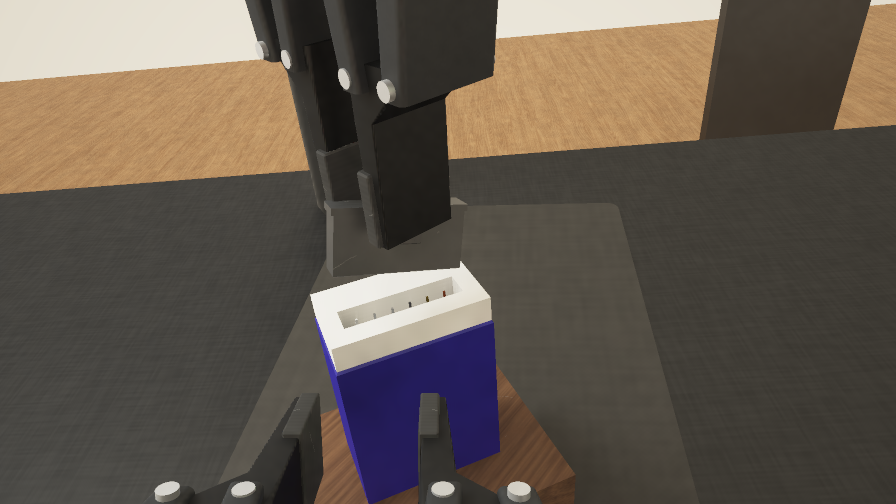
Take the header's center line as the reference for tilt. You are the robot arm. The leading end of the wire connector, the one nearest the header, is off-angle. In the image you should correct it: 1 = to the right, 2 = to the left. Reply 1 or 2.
1
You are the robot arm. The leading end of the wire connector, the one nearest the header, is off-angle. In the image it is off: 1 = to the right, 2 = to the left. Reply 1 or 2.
2
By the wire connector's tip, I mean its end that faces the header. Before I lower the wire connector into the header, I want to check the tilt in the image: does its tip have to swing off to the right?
Yes
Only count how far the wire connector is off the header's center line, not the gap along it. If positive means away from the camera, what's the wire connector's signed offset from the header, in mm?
-5 mm
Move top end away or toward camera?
toward
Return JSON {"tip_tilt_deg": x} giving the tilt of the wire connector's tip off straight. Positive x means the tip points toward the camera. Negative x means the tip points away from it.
{"tip_tilt_deg": 14}
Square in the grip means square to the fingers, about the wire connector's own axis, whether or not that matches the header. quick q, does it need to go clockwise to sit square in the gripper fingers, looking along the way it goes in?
no
